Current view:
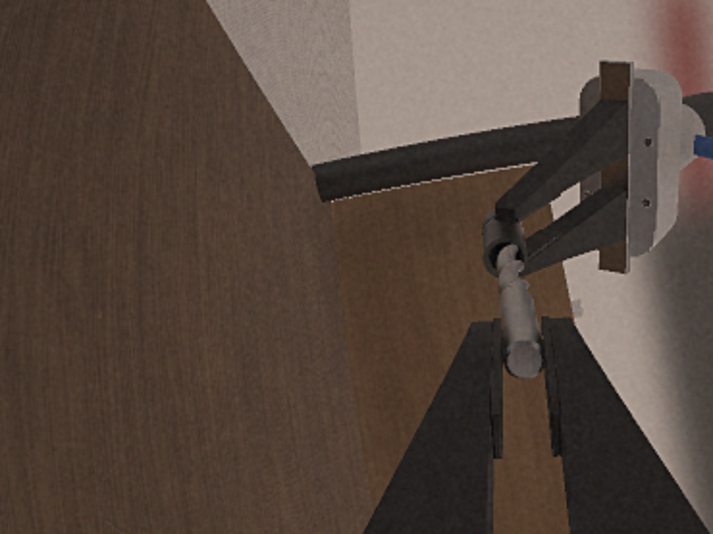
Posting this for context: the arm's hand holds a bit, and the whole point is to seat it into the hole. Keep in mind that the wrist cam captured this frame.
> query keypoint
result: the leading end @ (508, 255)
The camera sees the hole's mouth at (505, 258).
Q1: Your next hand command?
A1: Swing the bit's back end 8 degrees to the far side, pivoting on its leading end. Move the bit 1 mm left and 4 mm to the far side. Then guide it straight in.
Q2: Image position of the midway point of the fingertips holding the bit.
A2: (521, 336)
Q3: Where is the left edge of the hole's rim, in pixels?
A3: (489, 260)
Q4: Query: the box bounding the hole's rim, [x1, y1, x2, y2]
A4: [489, 243, 521, 273]
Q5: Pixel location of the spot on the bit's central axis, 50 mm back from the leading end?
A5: (514, 295)
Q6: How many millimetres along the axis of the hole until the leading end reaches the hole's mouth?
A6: 6 mm
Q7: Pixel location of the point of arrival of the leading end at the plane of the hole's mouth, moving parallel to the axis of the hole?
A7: (507, 248)
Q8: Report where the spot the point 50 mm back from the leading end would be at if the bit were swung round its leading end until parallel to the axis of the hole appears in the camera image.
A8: (516, 318)
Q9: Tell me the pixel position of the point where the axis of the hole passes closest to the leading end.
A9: (506, 265)
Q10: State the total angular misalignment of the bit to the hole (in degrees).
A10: 8 degrees
